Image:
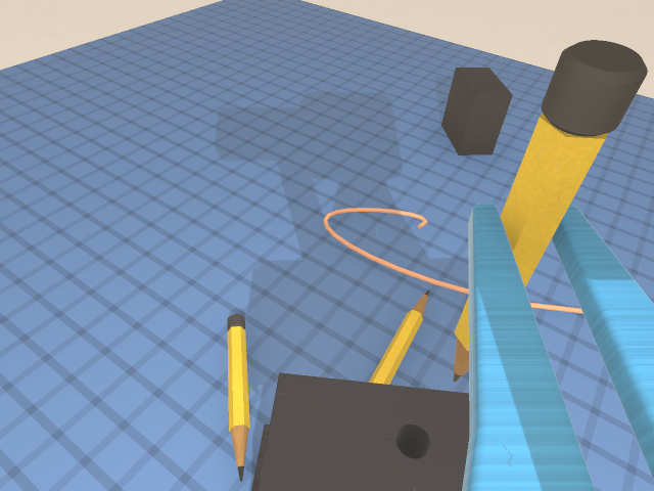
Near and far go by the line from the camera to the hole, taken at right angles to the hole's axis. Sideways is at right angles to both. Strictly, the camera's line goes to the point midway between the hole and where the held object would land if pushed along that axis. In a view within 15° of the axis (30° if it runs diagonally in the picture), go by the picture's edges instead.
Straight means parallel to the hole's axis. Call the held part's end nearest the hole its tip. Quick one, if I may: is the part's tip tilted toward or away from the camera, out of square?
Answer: Away
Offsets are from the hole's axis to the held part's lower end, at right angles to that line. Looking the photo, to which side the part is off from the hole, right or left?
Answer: Right
